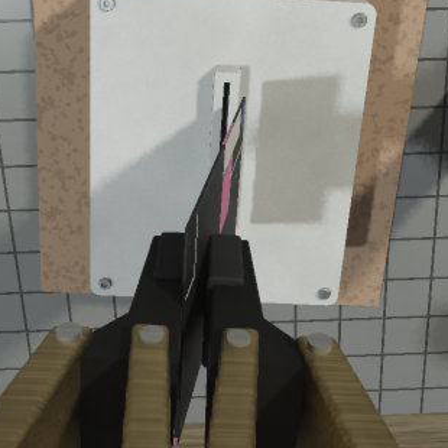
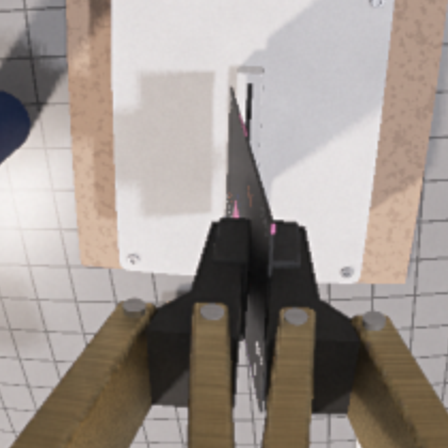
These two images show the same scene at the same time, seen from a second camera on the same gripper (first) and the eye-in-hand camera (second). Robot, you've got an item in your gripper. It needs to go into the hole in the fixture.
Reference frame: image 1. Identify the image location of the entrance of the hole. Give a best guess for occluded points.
(221, 160)
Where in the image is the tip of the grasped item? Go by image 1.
(238, 174)
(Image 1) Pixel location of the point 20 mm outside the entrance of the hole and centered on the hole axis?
(221, 186)
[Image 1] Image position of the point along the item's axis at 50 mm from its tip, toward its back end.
(211, 253)
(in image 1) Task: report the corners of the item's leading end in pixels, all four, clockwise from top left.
(242, 100), (245, 101), (234, 242), (232, 242)
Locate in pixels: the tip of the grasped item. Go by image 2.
(228, 163)
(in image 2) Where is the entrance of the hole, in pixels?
(246, 159)
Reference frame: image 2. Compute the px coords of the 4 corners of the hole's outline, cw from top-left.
(246, 83), (253, 83), (246, 229), (240, 228)
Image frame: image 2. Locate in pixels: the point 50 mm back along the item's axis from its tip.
(246, 243)
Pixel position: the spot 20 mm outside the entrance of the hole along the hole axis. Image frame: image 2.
(243, 186)
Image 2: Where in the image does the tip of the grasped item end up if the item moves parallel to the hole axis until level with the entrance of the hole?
(229, 154)
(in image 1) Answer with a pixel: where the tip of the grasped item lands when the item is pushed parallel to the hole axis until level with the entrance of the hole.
(238, 165)
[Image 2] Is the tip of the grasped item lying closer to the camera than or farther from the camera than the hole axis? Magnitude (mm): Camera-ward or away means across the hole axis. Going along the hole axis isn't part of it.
Closer, 1.1 mm
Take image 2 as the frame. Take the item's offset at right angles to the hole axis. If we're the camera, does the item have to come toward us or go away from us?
away from us
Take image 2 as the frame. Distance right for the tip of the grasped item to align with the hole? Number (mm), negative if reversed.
5.8
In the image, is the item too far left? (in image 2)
Yes
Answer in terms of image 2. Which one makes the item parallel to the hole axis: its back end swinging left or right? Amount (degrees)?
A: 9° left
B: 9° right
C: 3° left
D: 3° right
A
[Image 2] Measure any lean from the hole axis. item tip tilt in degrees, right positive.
-9
